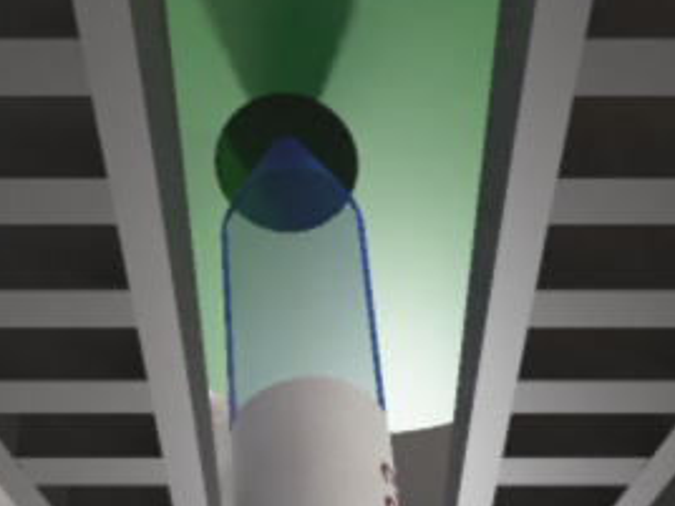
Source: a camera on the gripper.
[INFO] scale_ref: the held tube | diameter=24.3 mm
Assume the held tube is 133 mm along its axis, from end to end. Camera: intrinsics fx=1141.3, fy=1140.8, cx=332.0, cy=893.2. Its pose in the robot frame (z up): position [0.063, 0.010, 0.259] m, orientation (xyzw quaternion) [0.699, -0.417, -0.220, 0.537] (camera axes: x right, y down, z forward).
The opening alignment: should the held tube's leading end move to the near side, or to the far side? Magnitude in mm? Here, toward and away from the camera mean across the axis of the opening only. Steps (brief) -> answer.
Tip at x=286, y=153, opening at x=286, y=166
Gap along the axis ≈ 1.3 mm
Pushed straight in, it lands at x=286, y=148
Its miss has a component of 18.3 px to the near side
Scale that way ≈ 5.51 px/mm
Offset = 18.3 / 5.51 = 3.3 mm
Final answer: 3.3 mm to the far side
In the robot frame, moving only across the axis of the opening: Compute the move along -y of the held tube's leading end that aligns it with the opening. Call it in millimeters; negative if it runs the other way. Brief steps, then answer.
Move right ≈ 0.2 mm, along [0.51, -0.85, 0.14]
Move to the far side ≈ 3.3 mm, along [-0.86, -0.50, 0.05]
y: 0.2 × -0.85 + 3.3 × -0.5 = -1.8 mm
Final answer: 1.8
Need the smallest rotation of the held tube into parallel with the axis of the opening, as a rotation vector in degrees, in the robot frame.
[-3, -3, 0]
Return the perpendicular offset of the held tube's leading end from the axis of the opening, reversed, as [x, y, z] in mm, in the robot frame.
[-2.8, -1.8, 0.2]
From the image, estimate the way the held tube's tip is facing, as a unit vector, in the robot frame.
[-0.02, -0.10, -1.00]
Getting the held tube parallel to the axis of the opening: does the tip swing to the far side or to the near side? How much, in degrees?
1° to the near side
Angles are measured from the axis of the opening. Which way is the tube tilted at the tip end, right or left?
Left
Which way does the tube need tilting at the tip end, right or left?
Right
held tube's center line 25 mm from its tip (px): x=294, y=252
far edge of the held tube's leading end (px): x=285, y=170
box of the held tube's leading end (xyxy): [268, 136, 303, 170]
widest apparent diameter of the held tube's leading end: 35 px
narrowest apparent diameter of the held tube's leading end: 34 px
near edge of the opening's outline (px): x=288, y=92
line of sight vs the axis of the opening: 35°
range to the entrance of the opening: 24.2 cm
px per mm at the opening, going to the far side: 5.4
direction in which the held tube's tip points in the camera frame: [-0.07, -0.92, 0.39]
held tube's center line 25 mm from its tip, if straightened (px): x=284, y=253
